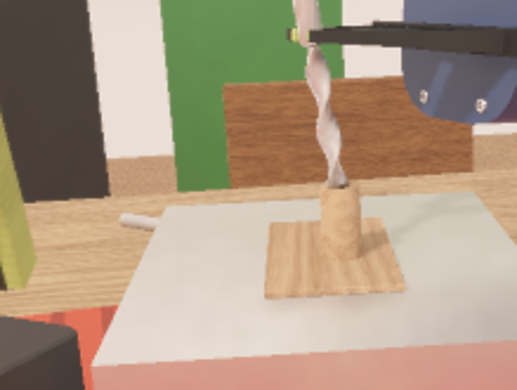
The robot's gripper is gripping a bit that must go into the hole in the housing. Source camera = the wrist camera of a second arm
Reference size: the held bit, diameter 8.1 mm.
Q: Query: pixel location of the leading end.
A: (337, 183)

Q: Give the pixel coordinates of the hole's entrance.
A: (339, 186)

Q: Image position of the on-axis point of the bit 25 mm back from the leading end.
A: (325, 114)

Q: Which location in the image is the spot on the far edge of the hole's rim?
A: (339, 183)

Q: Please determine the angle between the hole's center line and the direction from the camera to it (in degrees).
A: 77

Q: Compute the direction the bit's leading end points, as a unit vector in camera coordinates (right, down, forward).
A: [0.15, 0.90, 0.41]

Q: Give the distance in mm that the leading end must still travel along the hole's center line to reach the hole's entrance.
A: 0.8 mm

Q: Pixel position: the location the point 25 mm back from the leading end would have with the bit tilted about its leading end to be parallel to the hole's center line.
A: (334, 112)

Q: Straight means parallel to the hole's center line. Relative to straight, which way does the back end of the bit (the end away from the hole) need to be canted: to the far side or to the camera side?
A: Far side

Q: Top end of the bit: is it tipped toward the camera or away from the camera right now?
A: toward

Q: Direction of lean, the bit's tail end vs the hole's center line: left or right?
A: Left

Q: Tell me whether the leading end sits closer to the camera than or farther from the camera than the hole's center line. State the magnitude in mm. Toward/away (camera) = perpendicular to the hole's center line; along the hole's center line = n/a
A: Hard to tell from this view: probably between 2.0 mm closer and 13.0 mm farther. A closer look or another angle would help.
